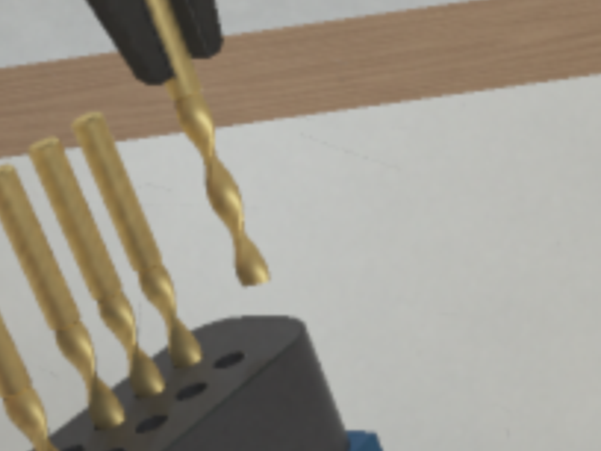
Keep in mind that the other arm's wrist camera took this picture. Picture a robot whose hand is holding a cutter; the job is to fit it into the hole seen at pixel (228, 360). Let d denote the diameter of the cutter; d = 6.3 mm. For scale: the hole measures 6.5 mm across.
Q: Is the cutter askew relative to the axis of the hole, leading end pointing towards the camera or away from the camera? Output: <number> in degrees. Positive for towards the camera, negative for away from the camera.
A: 3

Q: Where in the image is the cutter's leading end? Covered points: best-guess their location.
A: x=256, y=282

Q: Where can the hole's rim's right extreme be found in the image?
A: x=244, y=354

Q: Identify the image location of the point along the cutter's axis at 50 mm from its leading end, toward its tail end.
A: x=164, y=34

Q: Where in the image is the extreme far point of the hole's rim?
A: x=226, y=354

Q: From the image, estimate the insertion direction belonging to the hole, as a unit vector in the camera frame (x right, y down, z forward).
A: [0.32, 0.86, 0.40]

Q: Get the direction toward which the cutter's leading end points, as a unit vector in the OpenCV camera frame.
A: [0.32, 0.88, 0.35]

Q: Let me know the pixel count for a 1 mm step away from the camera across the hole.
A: 1.8

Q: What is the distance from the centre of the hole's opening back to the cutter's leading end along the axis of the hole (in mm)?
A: 11.3 mm

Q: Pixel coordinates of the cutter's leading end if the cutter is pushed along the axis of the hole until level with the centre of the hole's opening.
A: x=276, y=333
